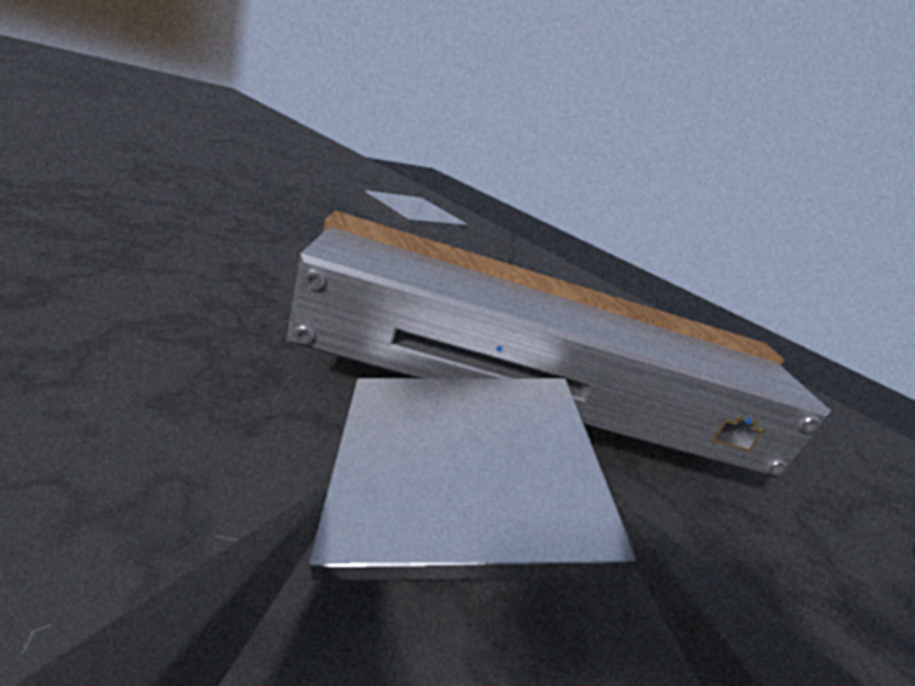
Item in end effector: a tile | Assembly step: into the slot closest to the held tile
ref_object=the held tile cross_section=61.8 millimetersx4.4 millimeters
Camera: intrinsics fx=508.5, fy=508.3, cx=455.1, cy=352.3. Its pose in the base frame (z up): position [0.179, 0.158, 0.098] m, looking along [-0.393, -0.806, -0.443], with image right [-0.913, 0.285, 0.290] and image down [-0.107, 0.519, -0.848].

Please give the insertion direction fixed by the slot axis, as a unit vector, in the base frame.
[-0.33, -0.94, 0.00]

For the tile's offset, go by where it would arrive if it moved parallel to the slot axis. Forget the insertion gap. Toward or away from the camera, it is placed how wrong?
Too far away from the camera

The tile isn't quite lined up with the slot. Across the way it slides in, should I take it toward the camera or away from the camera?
toward

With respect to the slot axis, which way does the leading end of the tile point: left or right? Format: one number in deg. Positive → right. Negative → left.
-3

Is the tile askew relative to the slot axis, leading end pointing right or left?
left

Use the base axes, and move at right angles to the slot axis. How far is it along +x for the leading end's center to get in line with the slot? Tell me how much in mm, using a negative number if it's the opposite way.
-7.5

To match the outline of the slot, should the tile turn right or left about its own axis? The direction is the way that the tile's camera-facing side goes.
right

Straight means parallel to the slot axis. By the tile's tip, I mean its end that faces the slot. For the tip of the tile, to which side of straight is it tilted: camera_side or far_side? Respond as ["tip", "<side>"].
["tip", "camera_side"]

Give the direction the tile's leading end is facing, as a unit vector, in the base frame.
[-0.27, -0.96, 0.03]

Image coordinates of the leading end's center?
(461, 384)

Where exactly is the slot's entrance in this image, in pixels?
(492, 365)

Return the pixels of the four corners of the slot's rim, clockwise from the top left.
(395, 329), (591, 385), (584, 399), (391, 345)

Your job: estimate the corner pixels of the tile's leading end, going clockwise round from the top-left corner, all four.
(357, 378), (564, 378), (563, 390), (359, 391)

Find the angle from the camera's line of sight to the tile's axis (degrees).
33

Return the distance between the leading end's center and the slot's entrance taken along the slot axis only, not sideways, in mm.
5.9

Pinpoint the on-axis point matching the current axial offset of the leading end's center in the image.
(493, 375)

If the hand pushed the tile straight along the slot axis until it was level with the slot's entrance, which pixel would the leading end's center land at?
(462, 375)
